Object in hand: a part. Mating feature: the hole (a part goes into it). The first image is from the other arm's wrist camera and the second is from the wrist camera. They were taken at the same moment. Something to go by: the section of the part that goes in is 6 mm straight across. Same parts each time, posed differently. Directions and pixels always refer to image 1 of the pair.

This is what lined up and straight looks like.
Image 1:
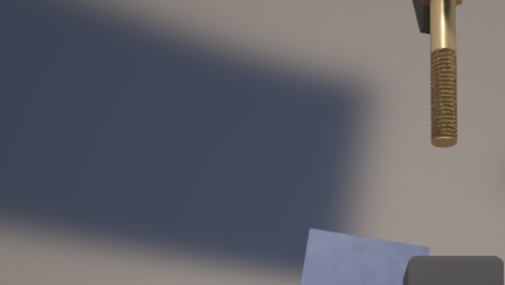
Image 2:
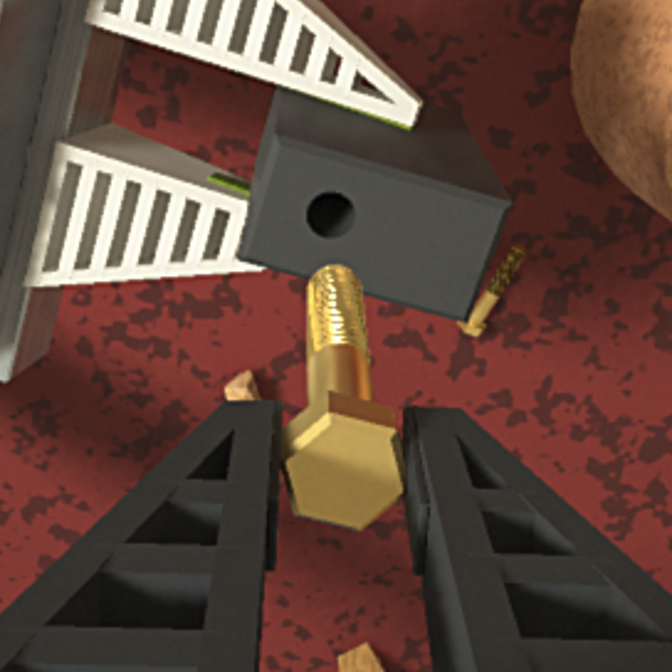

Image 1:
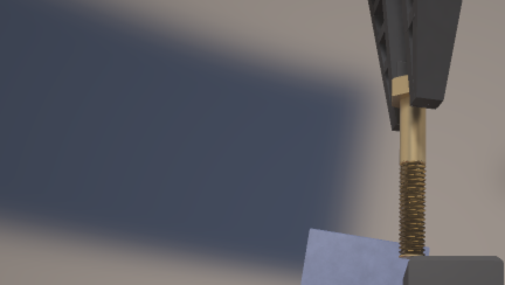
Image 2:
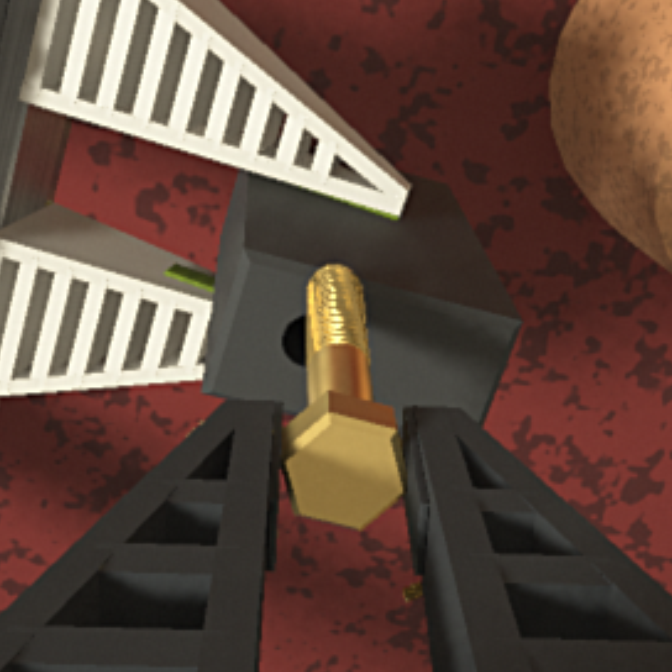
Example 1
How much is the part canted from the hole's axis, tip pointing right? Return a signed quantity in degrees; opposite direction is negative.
-1
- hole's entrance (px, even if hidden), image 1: (445, 262)
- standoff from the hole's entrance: 1 mm
